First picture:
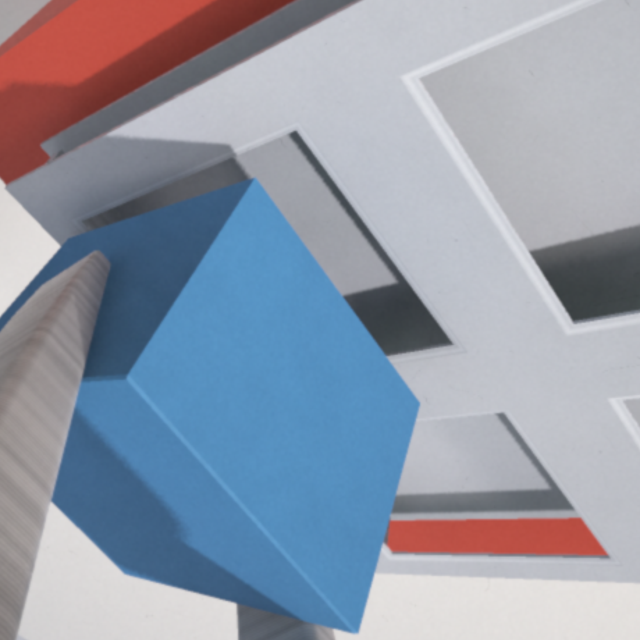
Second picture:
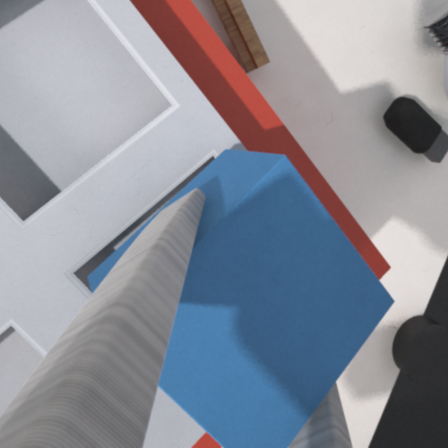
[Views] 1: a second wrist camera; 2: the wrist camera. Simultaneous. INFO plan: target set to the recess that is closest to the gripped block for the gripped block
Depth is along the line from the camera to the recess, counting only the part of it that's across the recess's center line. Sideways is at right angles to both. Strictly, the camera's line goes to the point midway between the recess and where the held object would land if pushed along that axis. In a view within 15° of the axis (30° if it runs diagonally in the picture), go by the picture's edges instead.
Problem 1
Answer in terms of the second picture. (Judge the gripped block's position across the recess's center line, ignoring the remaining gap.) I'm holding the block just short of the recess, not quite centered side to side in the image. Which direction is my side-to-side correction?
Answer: Leftward.
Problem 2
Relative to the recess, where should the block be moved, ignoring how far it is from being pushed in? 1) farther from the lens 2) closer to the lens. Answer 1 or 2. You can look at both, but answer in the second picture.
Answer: 1
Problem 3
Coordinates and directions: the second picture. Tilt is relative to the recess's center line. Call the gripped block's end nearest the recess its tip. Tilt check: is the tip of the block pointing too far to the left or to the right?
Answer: left
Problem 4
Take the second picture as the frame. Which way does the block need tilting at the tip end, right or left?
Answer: Right
